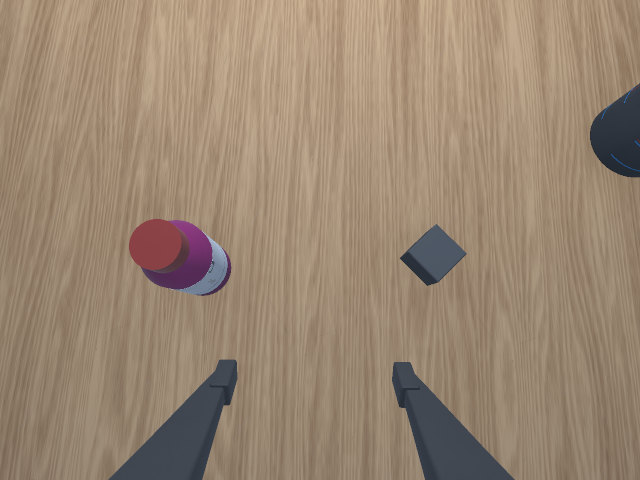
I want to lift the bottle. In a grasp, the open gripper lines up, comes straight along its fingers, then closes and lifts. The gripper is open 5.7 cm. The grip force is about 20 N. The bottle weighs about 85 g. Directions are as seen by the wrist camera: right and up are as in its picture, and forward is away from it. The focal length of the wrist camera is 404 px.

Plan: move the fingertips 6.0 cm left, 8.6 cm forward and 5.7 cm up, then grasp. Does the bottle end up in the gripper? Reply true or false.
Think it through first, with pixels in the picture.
Open fingertips: (164, 223) and (262, 225)
Their height above the table: 8.6 cm
Way in: a finger hits the bottle at (150, 239).
Answer: false

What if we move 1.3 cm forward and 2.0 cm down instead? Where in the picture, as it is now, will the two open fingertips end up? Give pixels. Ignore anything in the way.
(244, 409) and (386, 411)

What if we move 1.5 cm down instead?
(237, 410) and (392, 412)

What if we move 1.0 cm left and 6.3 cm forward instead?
(242, 330) and (351, 332)

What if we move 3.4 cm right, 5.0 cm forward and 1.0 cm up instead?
(326, 317) and (442, 318)

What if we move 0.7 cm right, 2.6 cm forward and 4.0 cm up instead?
(265, 256) and (398, 259)

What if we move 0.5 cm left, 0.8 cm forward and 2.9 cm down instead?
(227, 437) and (374, 439)

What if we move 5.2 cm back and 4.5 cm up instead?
(193, 249) and (430, 254)

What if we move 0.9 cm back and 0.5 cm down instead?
(232, 392) and (396, 394)
